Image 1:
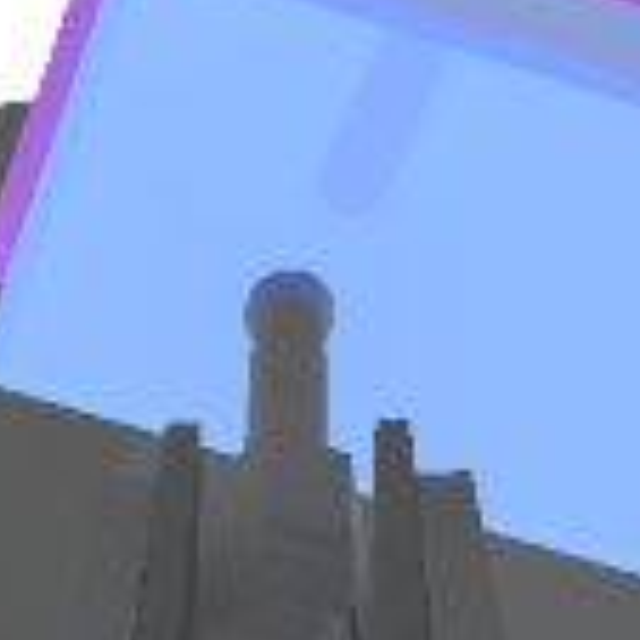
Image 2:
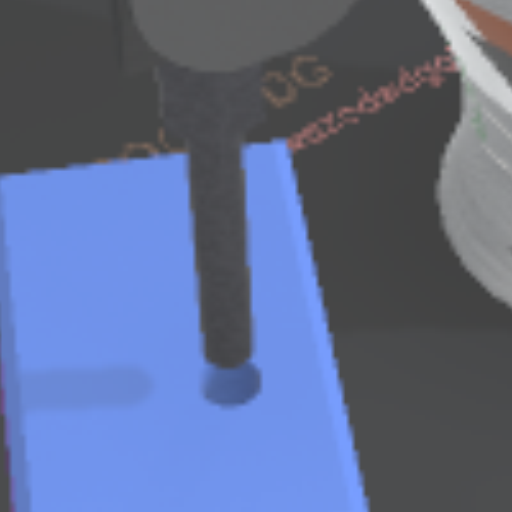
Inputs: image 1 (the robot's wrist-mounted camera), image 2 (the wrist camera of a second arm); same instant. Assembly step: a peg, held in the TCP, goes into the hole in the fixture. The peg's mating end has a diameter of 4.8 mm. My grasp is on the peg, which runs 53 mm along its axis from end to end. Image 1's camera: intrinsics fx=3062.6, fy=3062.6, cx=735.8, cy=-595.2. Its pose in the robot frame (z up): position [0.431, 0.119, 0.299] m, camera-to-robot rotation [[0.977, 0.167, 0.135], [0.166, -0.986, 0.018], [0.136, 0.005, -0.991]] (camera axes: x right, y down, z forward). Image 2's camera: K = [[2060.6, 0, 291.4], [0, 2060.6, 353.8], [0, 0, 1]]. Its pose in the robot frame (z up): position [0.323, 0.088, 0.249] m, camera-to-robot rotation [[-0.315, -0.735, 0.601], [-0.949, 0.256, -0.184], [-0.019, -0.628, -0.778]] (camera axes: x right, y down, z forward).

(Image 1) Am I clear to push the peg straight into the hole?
Yes. It's lined up and straight, so guide it straight in.
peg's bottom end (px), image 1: (289, 337)
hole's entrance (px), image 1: (289, 314)
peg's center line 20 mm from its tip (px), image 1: (286, 443)
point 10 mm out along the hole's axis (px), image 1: (288, 362)
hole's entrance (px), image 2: (230, 381)
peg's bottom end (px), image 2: (228, 348)
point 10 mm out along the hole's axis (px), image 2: (225, 313)
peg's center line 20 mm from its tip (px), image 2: (217, 200)
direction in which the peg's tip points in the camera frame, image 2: [0.02, 0.63, 0.78]
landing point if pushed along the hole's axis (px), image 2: (230, 381)
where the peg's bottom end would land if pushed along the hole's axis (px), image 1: (289, 314)
